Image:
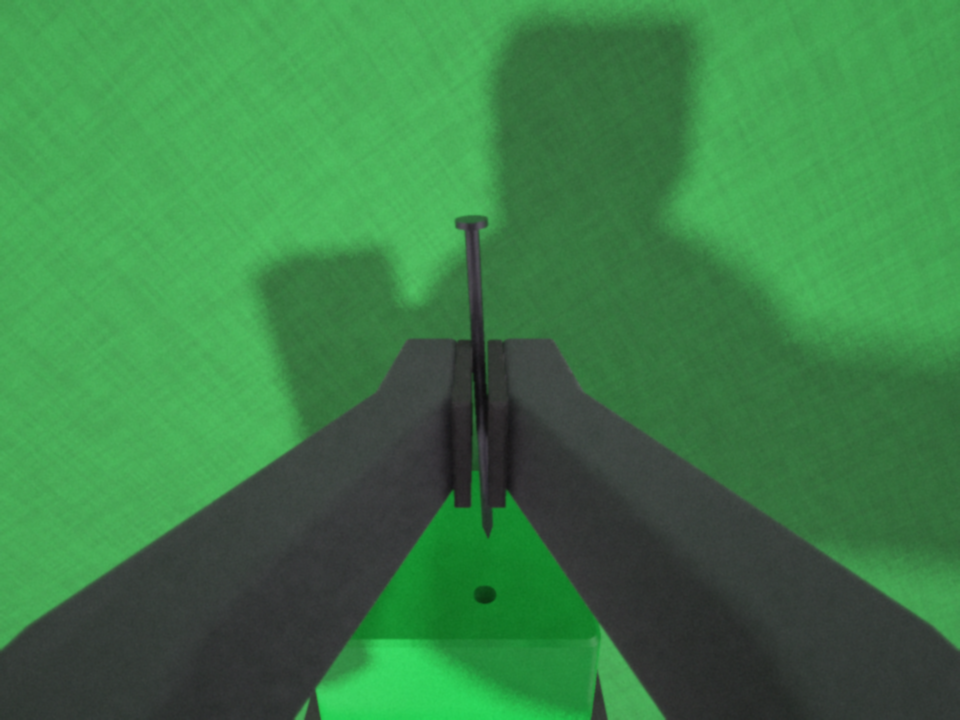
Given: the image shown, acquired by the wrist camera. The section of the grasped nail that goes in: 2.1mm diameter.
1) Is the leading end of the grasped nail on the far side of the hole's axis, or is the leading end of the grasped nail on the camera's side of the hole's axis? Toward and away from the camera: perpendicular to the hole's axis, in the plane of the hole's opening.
far side
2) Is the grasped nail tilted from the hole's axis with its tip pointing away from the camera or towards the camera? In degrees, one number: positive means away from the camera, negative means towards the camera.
2
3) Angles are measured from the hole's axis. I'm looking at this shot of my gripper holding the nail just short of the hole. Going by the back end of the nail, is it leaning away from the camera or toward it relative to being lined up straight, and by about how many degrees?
Toward the camera, 2°
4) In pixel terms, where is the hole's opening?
[484, 594]
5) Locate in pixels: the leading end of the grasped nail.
[488, 538]
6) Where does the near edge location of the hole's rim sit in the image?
[484, 603]
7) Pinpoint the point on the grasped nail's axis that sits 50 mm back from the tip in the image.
[474, 277]
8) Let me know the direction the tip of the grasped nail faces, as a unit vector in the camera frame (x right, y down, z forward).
[0.05, 0.89, 0.46]
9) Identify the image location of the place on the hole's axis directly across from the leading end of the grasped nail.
[485, 548]
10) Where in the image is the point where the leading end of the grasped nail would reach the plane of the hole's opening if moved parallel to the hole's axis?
[487, 583]
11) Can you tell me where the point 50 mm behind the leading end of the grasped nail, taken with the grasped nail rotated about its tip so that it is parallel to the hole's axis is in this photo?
[490, 272]
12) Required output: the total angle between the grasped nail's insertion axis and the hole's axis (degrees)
4 deg
